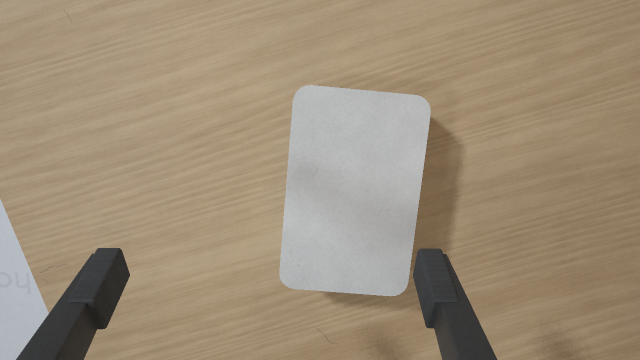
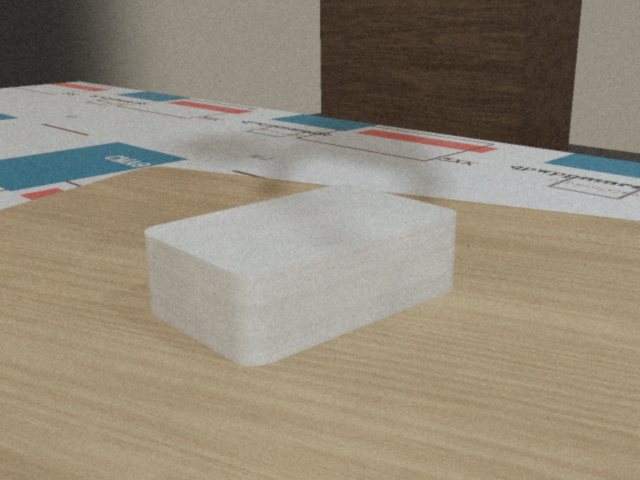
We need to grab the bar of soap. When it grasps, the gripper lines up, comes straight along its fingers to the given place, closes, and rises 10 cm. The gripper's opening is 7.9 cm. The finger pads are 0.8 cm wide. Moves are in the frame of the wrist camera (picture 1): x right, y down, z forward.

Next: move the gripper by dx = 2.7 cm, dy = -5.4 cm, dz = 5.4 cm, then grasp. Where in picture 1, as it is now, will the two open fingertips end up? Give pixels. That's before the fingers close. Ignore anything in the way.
[255, 99] and [453, 102]

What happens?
The fingers miss it, and close on air.

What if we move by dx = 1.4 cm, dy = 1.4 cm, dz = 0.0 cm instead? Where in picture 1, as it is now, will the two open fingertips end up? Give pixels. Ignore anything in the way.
[179, 312] and [466, 311]

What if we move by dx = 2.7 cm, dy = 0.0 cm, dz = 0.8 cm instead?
[232, 256] and [500, 256]

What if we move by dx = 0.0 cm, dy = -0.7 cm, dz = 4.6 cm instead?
[180, 219] and [388, 219]

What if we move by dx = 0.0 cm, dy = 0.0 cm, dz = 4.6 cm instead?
[180, 238] and [388, 239]

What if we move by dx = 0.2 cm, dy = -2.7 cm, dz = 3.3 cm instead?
[175, 167] and [400, 169]

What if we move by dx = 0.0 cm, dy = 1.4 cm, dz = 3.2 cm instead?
[167, 284] and [394, 284]
